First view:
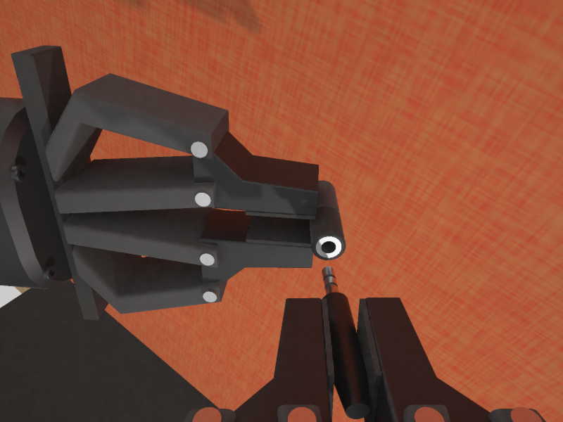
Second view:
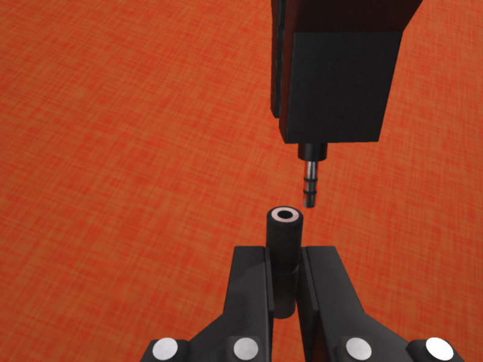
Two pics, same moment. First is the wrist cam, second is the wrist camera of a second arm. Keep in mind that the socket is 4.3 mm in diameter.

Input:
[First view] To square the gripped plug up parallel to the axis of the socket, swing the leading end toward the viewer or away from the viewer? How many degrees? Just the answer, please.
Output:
toward, 1 degree
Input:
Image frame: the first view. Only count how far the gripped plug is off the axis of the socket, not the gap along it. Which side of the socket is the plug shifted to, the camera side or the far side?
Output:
The far side, 6.1 mm.
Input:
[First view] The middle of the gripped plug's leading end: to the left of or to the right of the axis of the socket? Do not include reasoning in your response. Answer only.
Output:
left
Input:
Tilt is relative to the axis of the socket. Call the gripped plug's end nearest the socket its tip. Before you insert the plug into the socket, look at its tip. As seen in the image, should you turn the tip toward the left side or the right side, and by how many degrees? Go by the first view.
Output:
The right side, 3 degrees
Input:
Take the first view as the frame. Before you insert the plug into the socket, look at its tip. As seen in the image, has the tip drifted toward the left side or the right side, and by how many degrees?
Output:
The left side, 3 degrees
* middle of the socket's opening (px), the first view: (328, 247)
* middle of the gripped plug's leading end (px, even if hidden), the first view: (327, 270)
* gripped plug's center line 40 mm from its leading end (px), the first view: (352, 389)
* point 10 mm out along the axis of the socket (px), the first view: (331, 268)
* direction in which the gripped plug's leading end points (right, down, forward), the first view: [-0.04, -0.48, 0.88]
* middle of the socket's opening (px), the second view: (285, 214)
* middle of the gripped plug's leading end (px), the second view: (309, 206)
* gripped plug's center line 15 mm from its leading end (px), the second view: (312, 152)
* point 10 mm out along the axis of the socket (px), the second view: (287, 181)
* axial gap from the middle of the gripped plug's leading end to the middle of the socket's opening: 2.6 mm
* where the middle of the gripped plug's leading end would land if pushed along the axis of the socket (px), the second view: (308, 214)
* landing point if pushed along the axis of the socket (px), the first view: (326, 264)
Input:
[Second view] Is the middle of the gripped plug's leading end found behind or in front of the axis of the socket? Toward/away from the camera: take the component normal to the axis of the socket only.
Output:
behind
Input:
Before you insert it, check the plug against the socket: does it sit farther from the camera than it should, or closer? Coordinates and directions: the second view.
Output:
Farther
